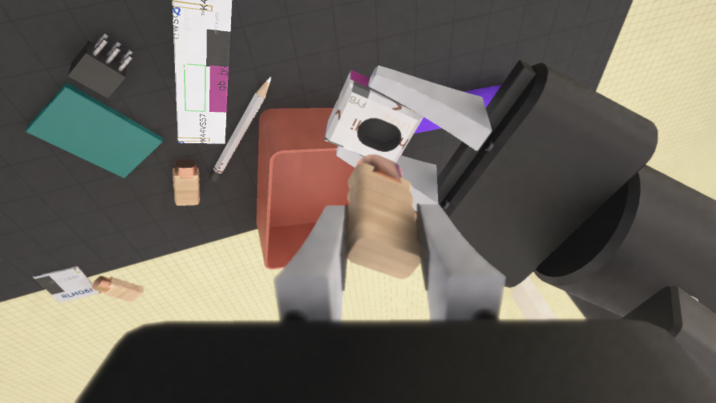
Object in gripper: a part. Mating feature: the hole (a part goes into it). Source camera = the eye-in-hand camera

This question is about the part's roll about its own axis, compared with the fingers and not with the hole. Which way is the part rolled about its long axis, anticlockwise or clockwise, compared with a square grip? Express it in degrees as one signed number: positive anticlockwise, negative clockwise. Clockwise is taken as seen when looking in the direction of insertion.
-27
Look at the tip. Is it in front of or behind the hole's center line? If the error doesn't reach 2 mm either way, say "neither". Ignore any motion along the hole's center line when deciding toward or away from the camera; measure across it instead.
in front
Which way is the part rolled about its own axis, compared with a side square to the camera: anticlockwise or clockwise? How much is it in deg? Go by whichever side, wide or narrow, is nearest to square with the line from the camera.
clockwise, 30°
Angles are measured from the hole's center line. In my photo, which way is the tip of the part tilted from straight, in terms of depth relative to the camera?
Away from the camera
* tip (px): (378, 170)
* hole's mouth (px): (379, 135)
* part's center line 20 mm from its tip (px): (381, 204)
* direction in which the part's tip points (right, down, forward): [0.00, -0.60, 0.80]
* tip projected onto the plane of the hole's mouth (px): (377, 125)
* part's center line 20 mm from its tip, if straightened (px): (379, 206)
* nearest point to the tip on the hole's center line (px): (381, 181)
